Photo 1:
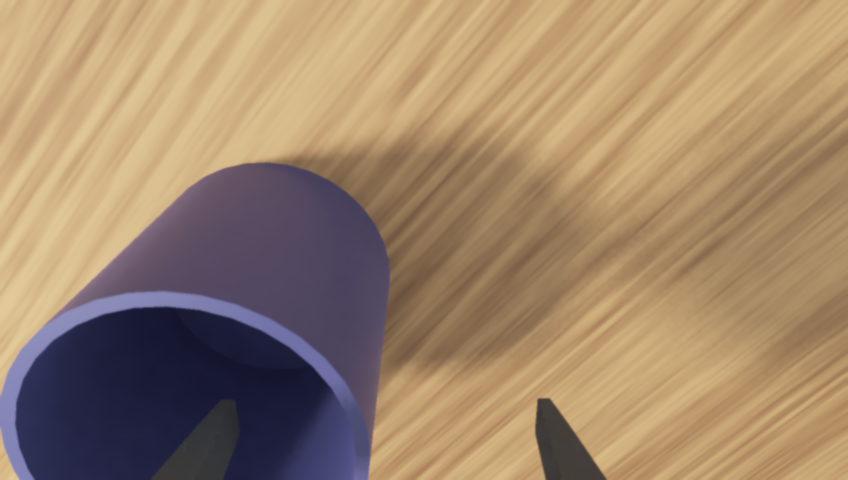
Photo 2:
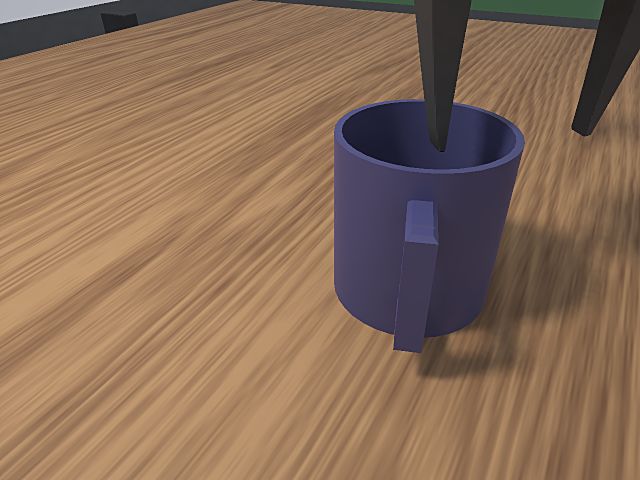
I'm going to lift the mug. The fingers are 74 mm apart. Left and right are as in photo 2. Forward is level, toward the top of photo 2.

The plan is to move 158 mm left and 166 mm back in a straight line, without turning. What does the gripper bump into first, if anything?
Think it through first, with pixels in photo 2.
Path of the gripper's tip: (510, 140) to (20, 471)
Height above the table: 81 mm to 81 mm
After 40 mm, a finger hits the mug at (384, 162).
Answer: The mug
